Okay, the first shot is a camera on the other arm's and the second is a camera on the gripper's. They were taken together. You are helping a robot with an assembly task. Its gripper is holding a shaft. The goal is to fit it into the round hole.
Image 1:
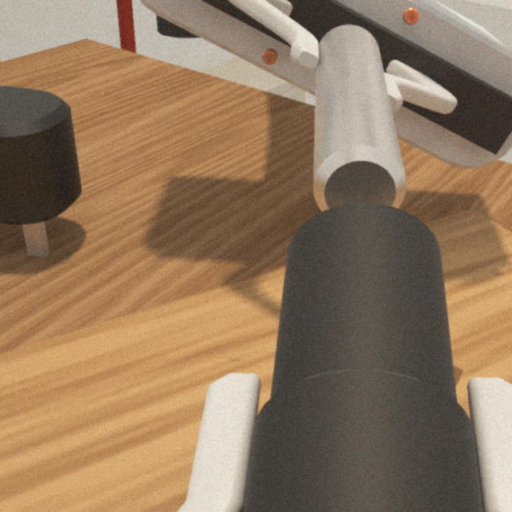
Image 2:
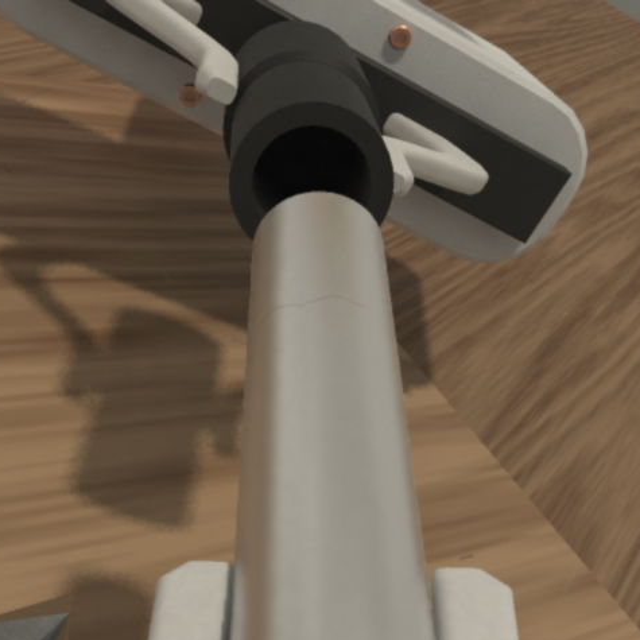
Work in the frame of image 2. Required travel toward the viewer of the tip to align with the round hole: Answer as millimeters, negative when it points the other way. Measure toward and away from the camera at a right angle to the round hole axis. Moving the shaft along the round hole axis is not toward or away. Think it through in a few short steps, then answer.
Image 2: tip at [317, 243], round hole at [311, 185]
Image 1: tip at [360, 193], round hole at [363, 262]
Let g be the gap along the axis, d the offset away from image 2's camera, and s the offset to the right in image 2
s ≈ -0.5 mm
In image 2 it looks 7.4 mm out along the axis: 0.29 g + 0.96 d + 0.01 s = 7.4
In image 1 it looks 12.4 mm out along the axis: 0.69 g - 0.57 d + 0.45 s = 12.4
Solving: g = 19.7 mm, d = 1.7 mm
Final answer: 1.7
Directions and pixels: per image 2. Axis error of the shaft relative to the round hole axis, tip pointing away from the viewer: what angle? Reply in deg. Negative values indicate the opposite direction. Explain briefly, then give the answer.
If it were straight, the shaft would be seen about 20° from end-on
It's seen about 29° from end-on
Its tail end leans 29 - 20 = 9° away from the viewer, so its tip points toward the viewer
Final answer: -9
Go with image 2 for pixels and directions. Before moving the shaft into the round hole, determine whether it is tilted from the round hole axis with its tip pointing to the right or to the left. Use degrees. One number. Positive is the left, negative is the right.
-4
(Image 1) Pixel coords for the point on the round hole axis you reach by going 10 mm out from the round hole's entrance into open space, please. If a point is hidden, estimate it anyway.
[363, 221]
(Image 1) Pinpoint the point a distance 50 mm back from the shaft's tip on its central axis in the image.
[351, 91]
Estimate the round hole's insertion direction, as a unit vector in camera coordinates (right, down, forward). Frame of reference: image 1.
[-0.06, 0.70, -0.71]
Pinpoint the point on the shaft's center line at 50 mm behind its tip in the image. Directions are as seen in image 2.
[327, 511]
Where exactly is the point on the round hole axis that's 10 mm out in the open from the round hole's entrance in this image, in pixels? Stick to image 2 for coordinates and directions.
[315, 207]
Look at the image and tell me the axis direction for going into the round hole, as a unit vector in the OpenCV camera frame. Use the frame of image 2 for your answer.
[-0.01, -0.47, 0.88]
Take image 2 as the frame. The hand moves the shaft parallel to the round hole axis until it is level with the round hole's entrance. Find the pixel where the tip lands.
[309, 197]
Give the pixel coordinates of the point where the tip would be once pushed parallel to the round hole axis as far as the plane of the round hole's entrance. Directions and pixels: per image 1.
[359, 270]
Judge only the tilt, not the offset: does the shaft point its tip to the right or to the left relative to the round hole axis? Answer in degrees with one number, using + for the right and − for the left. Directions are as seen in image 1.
3
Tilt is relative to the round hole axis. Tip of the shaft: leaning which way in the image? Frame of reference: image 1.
Right
